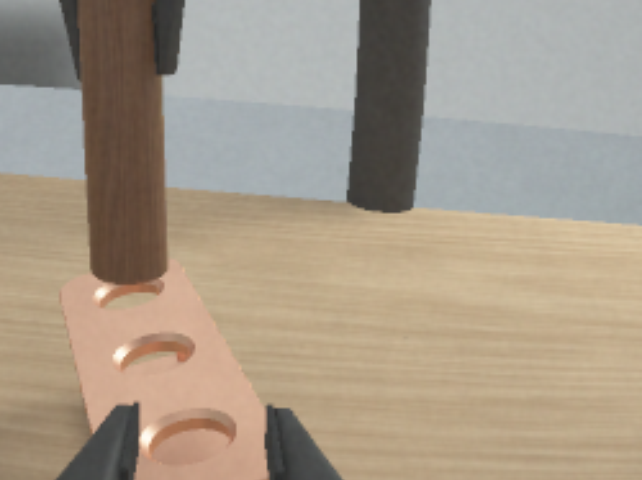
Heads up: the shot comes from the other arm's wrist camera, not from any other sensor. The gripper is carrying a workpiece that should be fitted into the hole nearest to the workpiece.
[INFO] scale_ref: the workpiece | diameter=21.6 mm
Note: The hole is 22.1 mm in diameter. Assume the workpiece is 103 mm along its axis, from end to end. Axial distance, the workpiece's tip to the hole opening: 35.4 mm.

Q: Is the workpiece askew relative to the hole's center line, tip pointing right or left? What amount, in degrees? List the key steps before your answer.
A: Tip at [129, 273]
50 mm back along its center line: [122, 93]
If it were straight, that would be at [91, 100]
The difference has a component of 32.1 px right
At about 3.81 px/mm, that's 32.1 / 3.81 = 8.4 mm
Its tail end leans asin(8.4 / 50) = 10° that way, so its tip points left
=> left, 10°
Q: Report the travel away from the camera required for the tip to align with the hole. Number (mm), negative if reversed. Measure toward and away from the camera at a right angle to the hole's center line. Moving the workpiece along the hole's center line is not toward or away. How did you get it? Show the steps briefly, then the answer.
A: Tip at [129, 273], hole at [153, 353]
Gap along the axis ≈ 35.4 mm
Pushed straight in, it lands at [154, 380]
Its miss has a component of 26.9 px towards the camera
Scale that way ≈ 1.63 px/mm
Offset = 26.9 / 1.63 = 16.5 mm
=> 16.5
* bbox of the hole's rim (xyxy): [118, 335, 188, 372]
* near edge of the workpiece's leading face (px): [132, 284]
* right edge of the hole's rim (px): [188, 345]
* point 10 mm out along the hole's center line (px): [147, 325]
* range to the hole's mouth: 28.9 cm
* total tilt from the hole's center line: 11°
